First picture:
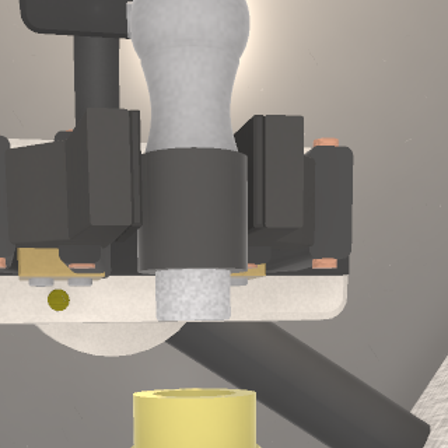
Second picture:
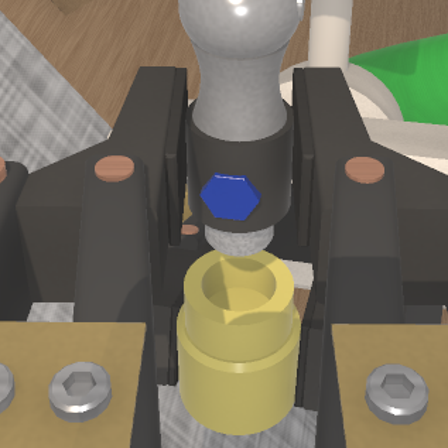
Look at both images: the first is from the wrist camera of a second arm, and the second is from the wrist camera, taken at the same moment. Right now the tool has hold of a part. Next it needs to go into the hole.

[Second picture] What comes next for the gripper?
It's lined up and straight, so guide it straight in.
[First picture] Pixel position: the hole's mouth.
[194, 393]
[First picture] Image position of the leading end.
[193, 320]
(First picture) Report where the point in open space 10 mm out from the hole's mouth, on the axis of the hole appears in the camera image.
[193, 325]
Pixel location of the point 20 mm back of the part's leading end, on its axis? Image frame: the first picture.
[191, 179]
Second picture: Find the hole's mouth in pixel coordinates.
[238, 283]
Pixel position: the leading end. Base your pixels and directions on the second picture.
[239, 234]
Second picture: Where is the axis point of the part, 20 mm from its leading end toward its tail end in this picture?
[239, 130]
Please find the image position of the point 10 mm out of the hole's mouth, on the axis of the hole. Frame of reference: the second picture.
[239, 237]
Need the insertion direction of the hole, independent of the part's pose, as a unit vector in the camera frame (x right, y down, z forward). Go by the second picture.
[0.00, 0.87, 0.50]
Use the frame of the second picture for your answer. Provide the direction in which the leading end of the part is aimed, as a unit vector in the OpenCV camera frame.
[0.00, 0.87, 0.50]
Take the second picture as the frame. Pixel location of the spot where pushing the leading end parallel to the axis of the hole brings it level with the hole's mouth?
[238, 283]
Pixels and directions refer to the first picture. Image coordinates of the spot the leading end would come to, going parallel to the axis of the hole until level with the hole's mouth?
[194, 393]
